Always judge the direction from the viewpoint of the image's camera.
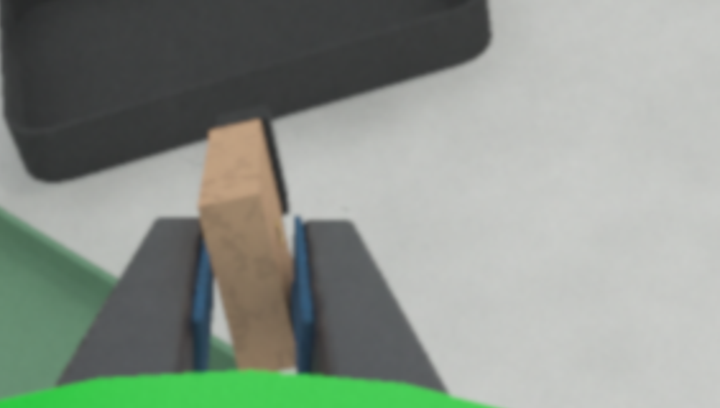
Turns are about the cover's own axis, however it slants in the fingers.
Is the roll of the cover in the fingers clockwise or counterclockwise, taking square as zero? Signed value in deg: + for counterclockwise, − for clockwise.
13.8
